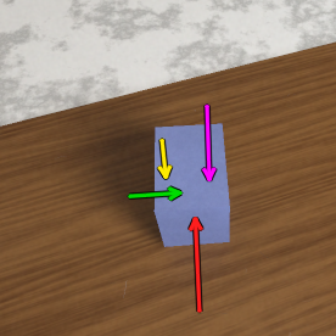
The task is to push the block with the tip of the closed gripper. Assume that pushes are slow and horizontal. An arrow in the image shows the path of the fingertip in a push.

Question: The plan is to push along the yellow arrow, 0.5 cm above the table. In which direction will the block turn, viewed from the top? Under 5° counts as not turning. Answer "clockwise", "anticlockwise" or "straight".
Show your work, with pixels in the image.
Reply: The push goes from (162, 140) to (165, 177).
In the image, it goes mostly down.
The center of mass is at (193, 185). Projected to the push's height, it's at (194, 200).
The push's line passes left of the center of mass.
Pushing down, left of the center of mass, turns it counterclockwise.
Answer: anticlockwise
